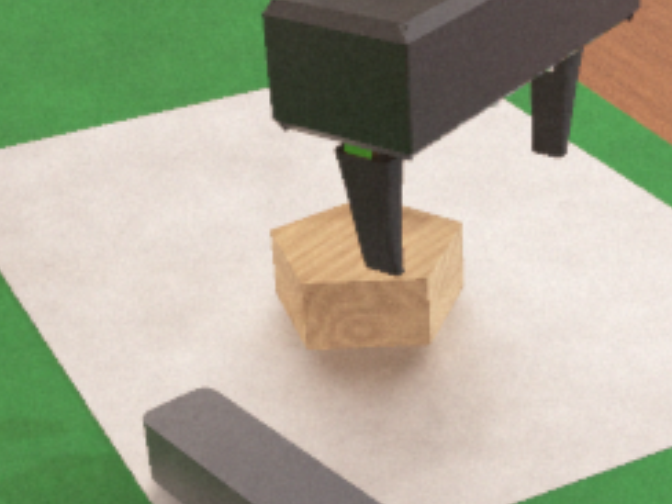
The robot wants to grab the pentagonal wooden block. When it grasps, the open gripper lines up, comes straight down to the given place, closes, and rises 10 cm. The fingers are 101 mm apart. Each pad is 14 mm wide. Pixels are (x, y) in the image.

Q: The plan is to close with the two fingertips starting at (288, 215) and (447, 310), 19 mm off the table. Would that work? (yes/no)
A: yes
